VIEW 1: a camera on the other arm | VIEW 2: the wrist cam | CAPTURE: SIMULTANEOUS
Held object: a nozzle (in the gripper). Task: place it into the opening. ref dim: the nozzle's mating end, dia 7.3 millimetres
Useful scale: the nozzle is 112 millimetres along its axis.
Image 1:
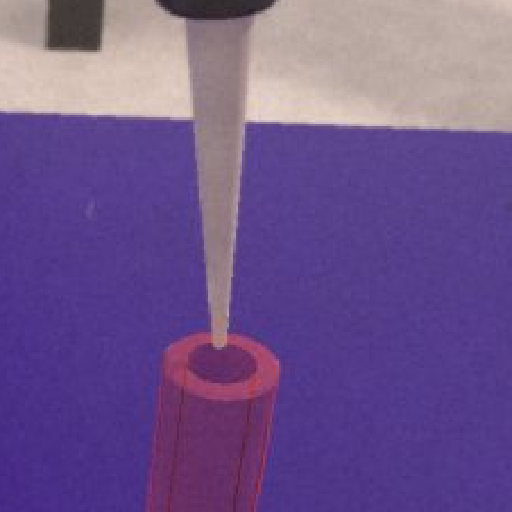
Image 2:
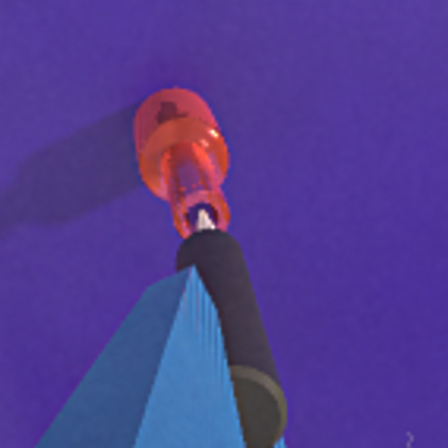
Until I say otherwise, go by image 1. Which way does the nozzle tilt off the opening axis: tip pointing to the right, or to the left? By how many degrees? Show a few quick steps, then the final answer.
Tip at [219, 345]
30 mm back along its center line: [219, 99]
If it were straight, that would be at [251, 112]
The difference has a component of 33.6 px to the left
At about 9.66 px/mm, that's 33.6 / 9.66 = 3.5 mm
Its rear end leans asin(3.5 / 30) = 7° that way, so its tip points to the right
Answer: right, 7°
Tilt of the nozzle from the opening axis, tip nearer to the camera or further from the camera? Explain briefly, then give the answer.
Tip at [219, 345]
30 mm back along its center line: [219, 99]
If it were straight, that would be at [251, 112]
The difference has a component of 14.0 px further from the camera
At about 4.39 px/mm, that's 14.0 / 4.39 = 3.2 mm
Its rear end leans asin(3.2 / 30) = 6° that way, so its tip points nearer to the camera
Answer: nearer
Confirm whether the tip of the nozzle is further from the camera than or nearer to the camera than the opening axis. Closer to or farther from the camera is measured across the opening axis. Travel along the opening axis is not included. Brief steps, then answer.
Image 1: tip at [219, 345], opening at [221, 363]
Image 2: tip at [202, 213], opening at [202, 218]
Let g be the gap along the axis, d the offset away from image 1's camera, and s the offset to the right in image 1
s ≈ -0.5 mm
In image 1 it looks 2.1 mm out along the axis: 0.81 g + 0.59 d = 2.1
In image 2 it looks -1.1 mm out along the axis: 0.37 g - 0.78 d + 0.51 s = -1.1
Solving: g = 1.3 mm, d = 1.7 mm
Answer: further
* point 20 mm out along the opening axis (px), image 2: [212, 251]
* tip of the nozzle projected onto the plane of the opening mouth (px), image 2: [201, 211]
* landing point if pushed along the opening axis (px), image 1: [217, 354]
